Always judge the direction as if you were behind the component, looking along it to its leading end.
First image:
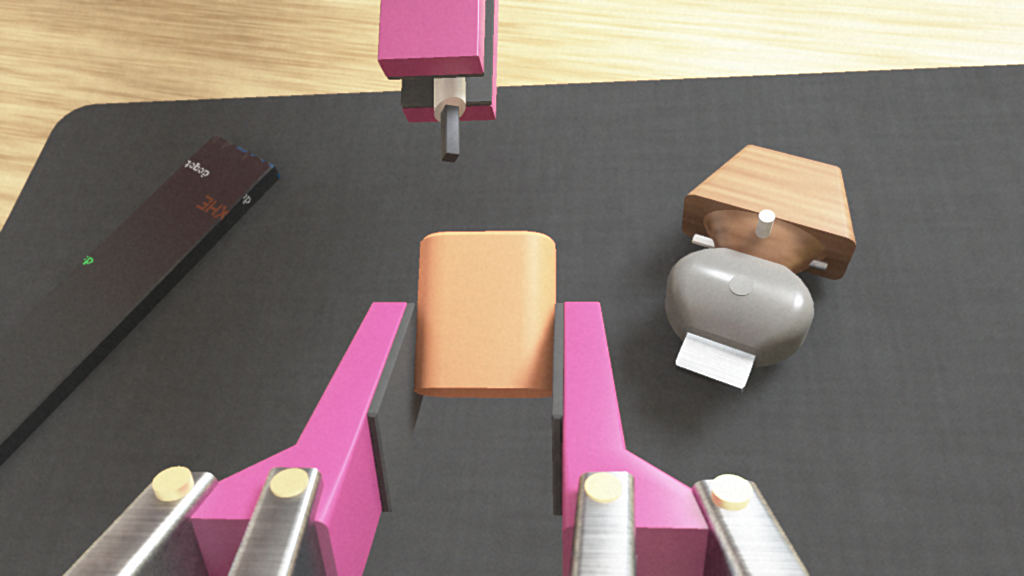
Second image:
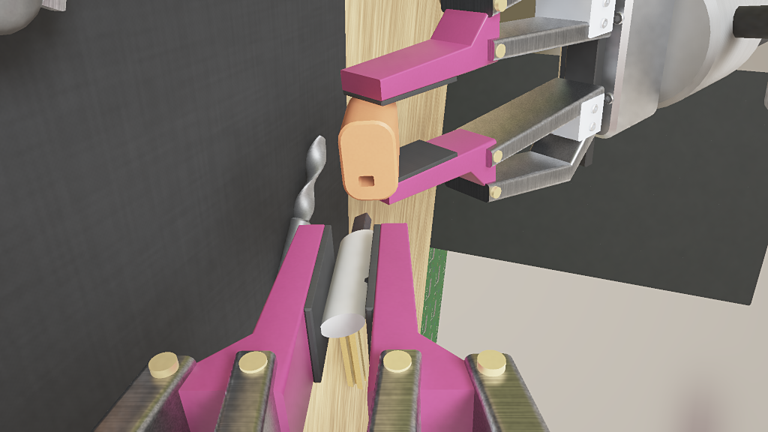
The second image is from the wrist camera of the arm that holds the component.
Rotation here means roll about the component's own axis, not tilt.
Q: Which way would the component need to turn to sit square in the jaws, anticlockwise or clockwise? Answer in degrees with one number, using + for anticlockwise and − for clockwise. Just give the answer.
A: -25.5

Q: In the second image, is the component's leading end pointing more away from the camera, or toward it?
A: away
